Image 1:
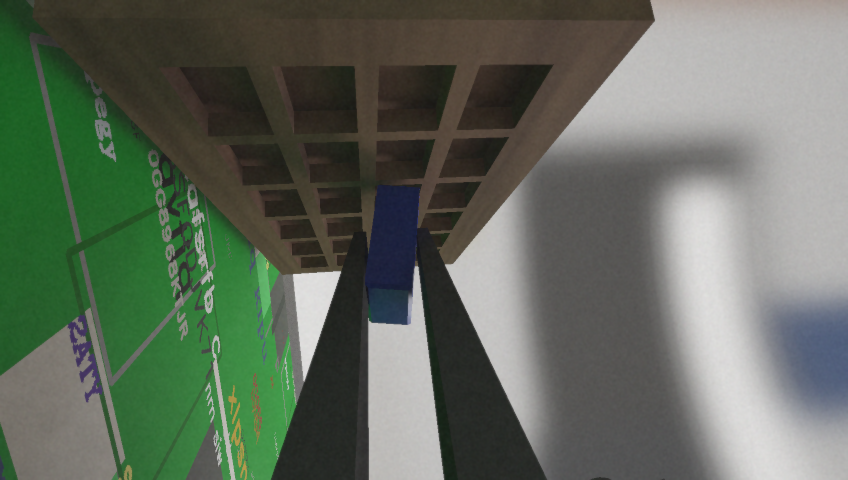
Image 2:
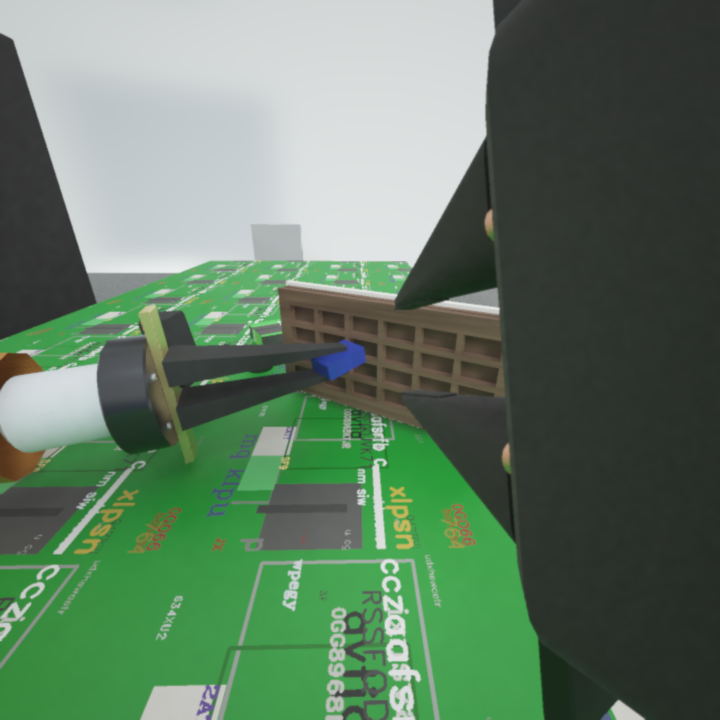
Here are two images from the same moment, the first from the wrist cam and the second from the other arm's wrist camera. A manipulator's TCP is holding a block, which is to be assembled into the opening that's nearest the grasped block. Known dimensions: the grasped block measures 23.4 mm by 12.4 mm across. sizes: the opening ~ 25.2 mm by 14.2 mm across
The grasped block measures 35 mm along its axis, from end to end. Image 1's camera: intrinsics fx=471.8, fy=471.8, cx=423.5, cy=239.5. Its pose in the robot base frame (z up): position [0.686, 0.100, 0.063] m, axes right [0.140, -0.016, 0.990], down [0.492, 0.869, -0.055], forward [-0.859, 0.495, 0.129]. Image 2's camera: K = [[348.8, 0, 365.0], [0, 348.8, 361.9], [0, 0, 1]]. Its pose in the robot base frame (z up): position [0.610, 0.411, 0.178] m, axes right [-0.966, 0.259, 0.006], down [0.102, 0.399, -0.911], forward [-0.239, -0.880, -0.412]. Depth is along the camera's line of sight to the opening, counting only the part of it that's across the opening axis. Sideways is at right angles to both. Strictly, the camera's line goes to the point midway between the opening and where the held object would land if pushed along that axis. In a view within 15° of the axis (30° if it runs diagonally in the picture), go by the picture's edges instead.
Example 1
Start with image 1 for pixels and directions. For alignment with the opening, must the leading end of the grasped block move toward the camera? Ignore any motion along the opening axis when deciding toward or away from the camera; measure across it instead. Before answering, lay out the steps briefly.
Image 1: leading end at (399, 208), opening at (396, 198)
Image 2: leading end at (355, 349), opening at (363, 349)
Let g be the gap along the axis, d the offset away from image 1's camera, and s the offset to the right in image 1
s ≈ 0.6 mm
In image 1 it looks 2.9 mm out along the axis: 0.94 g + 0.33 d = 2.9
In image 2 it looks 5.1 mm out along the axis: 0.59 g - 0.66 d - 0.46 s = 5.1
Solving: g = 4.5 mm, d = -4.1 mm
=> No
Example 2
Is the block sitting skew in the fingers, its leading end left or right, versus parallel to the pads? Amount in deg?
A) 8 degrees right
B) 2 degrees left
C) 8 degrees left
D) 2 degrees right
A
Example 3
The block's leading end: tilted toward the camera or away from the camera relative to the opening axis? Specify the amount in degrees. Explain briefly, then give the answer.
If it were straight, the block would be seen about 72° from end-on
It's seen about 52° from end-on
Its back end leans 72 - 52 = 20° toward the camera, so its leading end points away from the camera
=> Away, 20 degrees
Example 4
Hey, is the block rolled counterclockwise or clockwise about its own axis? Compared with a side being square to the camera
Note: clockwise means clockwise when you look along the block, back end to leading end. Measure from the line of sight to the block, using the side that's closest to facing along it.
Counterclockwise
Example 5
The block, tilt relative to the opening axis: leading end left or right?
Right
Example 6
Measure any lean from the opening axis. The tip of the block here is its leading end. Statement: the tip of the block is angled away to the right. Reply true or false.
true
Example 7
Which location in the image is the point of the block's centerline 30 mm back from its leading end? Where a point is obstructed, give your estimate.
(390, 292)
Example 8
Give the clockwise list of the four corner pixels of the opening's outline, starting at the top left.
(375, 185), (422, 183), (414, 210), (374, 212)
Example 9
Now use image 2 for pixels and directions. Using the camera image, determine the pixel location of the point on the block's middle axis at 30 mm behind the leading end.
(325, 366)
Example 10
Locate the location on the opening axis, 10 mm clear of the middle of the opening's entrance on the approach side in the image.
(356, 353)
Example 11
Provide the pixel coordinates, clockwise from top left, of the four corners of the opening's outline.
(349, 337), (377, 343), (377, 360), (349, 354)
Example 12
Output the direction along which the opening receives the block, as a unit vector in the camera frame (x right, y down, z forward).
[0.49, -0.36, 0.80]
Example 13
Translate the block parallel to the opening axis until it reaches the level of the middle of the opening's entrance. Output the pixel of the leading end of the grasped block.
(358, 347)
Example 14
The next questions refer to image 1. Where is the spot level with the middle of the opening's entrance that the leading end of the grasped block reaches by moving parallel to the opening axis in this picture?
(398, 194)
